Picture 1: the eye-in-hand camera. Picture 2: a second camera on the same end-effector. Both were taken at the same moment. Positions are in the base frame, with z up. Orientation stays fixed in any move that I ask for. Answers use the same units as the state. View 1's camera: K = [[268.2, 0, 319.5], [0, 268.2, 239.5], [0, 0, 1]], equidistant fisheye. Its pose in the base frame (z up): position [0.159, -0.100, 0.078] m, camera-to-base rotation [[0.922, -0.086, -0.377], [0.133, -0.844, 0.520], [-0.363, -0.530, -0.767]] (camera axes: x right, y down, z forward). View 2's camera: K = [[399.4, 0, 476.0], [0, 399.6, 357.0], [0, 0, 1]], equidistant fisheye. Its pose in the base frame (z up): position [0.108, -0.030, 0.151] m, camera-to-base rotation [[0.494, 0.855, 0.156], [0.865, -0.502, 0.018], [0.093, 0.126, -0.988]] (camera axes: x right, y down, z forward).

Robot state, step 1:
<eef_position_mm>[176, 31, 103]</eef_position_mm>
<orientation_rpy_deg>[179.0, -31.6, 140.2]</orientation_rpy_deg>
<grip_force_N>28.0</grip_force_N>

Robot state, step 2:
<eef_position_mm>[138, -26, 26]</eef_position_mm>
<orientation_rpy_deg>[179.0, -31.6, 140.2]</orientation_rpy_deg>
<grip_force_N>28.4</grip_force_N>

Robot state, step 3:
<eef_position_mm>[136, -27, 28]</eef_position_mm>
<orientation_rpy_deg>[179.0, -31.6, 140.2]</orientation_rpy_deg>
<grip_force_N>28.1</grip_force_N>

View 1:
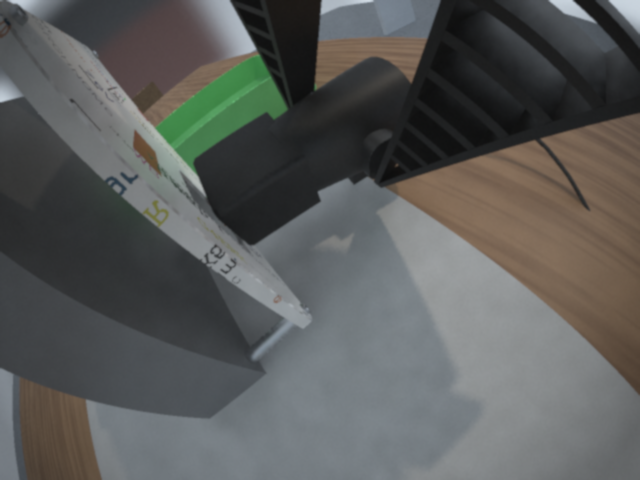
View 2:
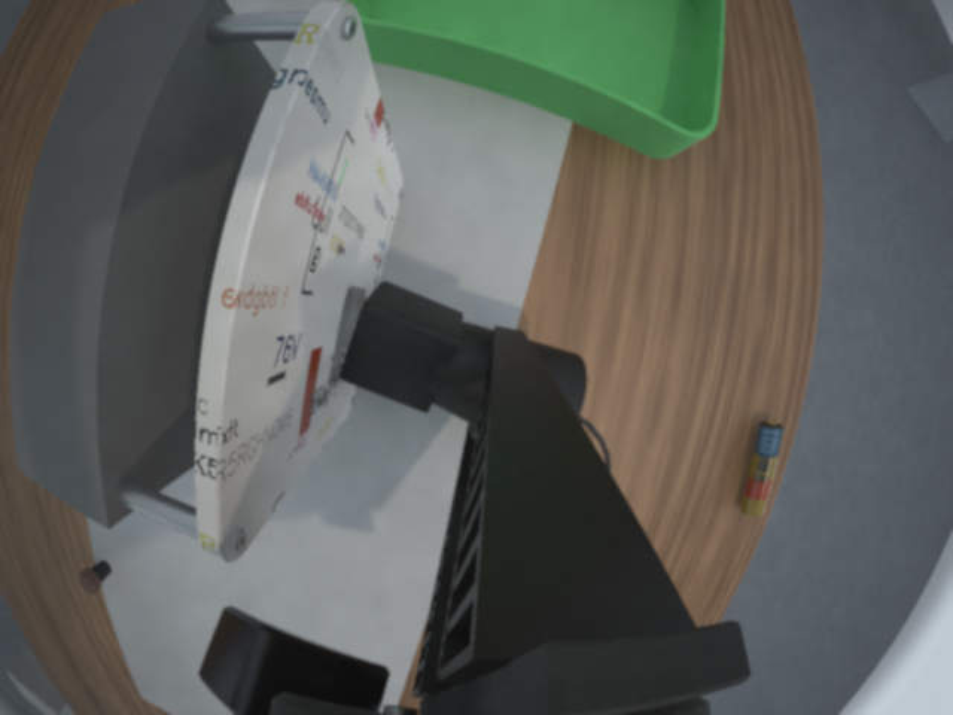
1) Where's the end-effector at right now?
[136, -27, 28]
